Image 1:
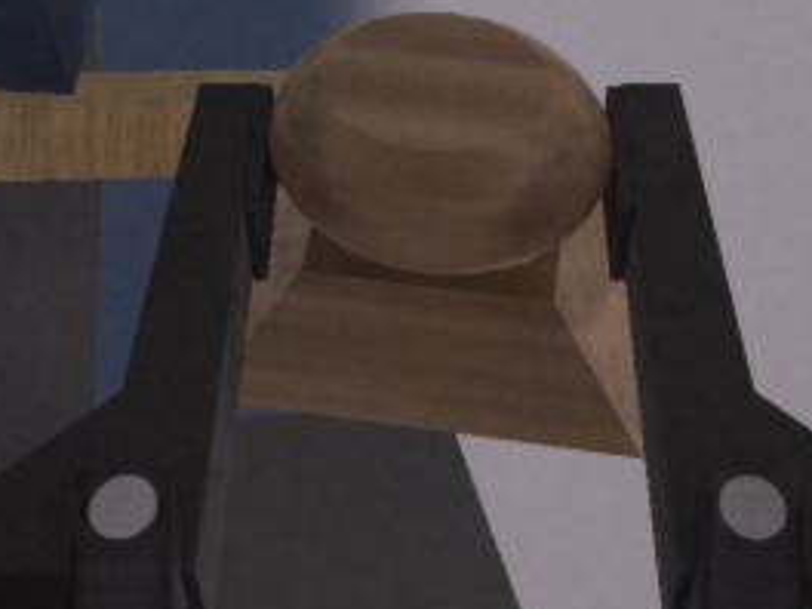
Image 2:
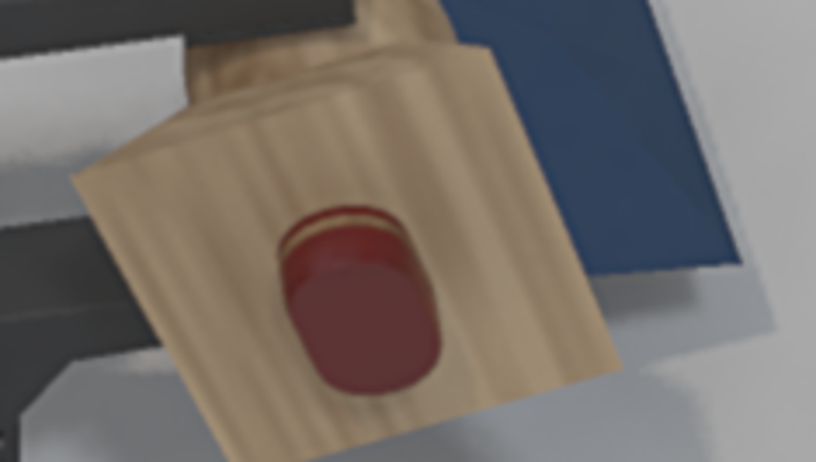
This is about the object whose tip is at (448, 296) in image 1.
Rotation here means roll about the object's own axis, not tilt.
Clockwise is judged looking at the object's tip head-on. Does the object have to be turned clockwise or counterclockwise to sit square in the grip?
clockwise

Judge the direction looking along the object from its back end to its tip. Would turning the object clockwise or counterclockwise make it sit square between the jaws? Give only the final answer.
counterclockwise

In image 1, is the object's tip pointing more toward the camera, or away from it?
away

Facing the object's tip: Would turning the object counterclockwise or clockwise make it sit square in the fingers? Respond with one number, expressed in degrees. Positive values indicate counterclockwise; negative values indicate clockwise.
-9
